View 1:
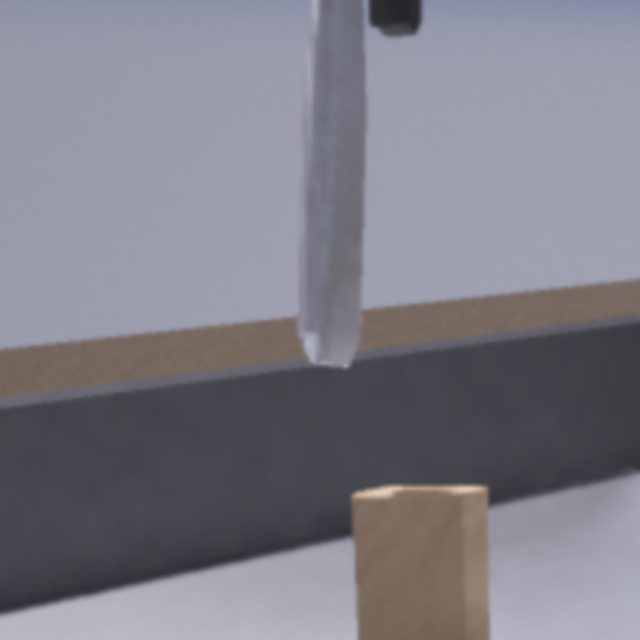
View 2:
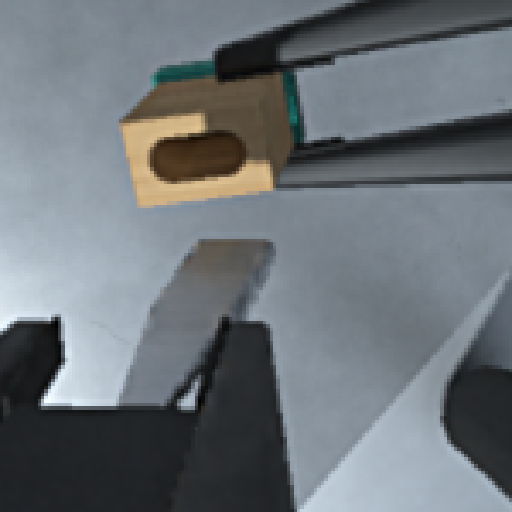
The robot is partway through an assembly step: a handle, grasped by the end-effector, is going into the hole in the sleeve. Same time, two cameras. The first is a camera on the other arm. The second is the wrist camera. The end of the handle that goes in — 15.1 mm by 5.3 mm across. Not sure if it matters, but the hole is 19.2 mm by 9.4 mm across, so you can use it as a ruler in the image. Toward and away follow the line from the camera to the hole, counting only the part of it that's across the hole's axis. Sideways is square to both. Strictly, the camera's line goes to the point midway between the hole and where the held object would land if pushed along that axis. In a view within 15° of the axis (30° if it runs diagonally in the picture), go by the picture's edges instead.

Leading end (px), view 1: [329, 364]
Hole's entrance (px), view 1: [424, 489]
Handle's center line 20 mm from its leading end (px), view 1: [332, 231]
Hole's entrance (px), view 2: [197, 157]
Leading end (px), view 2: [238, 247]
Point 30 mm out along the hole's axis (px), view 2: [166, 202]
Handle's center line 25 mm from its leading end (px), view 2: [214, 287]
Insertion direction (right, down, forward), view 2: [0.01, -0.33, 0.94]
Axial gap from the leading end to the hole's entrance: 19.9 mm
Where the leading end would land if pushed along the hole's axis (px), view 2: [252, 214]
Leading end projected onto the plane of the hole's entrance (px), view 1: [334, 492]

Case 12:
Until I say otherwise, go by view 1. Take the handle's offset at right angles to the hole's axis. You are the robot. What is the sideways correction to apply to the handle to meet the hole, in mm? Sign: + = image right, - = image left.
+14.3 mm

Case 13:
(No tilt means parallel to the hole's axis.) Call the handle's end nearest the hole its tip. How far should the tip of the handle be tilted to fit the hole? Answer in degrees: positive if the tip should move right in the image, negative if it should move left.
+4°

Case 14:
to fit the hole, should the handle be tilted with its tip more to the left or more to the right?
right

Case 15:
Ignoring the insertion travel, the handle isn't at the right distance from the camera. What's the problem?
It's too close to the camera.

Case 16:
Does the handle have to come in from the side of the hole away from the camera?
No

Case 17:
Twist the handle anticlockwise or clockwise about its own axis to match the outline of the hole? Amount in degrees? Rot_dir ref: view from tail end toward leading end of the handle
8° anticlockwise

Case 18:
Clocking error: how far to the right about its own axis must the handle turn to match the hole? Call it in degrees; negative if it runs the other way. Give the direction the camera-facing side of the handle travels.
+8

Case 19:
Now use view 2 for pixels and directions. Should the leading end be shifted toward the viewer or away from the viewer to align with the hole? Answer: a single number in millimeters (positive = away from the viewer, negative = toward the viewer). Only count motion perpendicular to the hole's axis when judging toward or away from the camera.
-4.9

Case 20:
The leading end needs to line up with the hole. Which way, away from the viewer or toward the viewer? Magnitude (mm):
4.9 mm toward

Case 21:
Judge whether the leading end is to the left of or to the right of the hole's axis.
Right

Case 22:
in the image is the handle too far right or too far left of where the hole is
too far right
